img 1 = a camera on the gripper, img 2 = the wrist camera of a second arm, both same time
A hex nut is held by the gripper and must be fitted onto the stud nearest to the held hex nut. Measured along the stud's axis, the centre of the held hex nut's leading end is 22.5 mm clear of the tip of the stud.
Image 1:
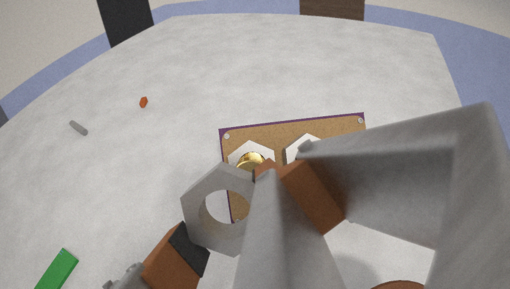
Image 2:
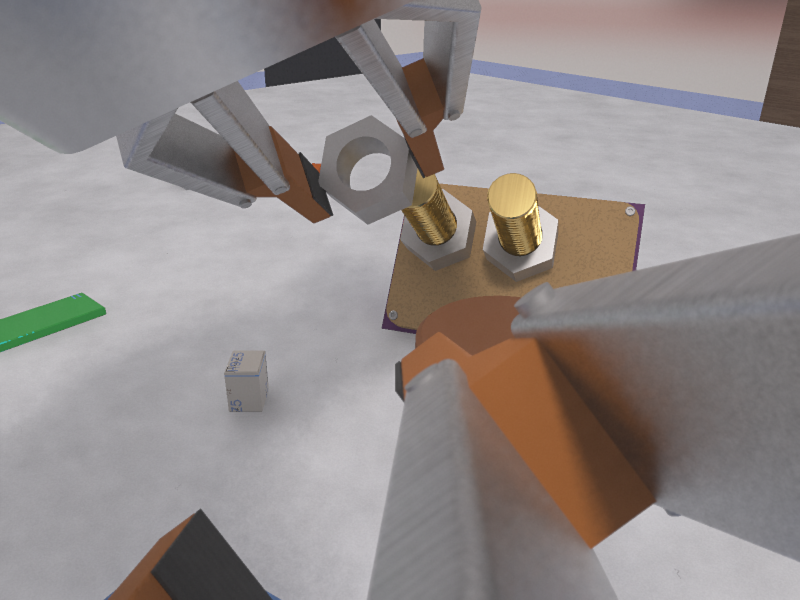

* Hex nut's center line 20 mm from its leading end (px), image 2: (363, 163)
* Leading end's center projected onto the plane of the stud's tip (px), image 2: (387, 196)
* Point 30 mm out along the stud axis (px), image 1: (249, 190)
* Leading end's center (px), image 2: (375, 178)
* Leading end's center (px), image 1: (228, 202)
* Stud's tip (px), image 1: (250, 179)
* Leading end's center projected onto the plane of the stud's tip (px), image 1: (232, 192)

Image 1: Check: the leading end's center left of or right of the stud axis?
Left
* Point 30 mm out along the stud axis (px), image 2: (399, 160)

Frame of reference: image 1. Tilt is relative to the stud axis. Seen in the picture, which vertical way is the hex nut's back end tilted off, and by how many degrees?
Down, 3°

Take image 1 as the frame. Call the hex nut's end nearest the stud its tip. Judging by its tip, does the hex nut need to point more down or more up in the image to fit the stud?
down
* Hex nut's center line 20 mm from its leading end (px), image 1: (225, 215)
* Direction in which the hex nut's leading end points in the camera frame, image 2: [0.22, 0.16, 0.96]

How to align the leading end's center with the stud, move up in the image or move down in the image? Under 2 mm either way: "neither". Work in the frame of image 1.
Up
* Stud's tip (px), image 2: (413, 185)
